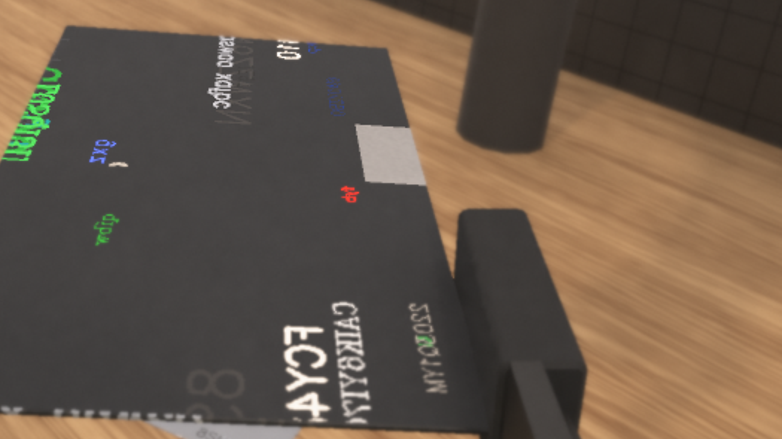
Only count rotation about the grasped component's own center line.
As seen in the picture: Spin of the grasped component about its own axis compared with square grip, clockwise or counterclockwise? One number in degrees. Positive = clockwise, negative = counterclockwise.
6
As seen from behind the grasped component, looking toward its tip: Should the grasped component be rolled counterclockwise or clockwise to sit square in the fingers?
counterclockwise
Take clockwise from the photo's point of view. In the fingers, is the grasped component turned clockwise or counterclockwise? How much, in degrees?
6° clockwise
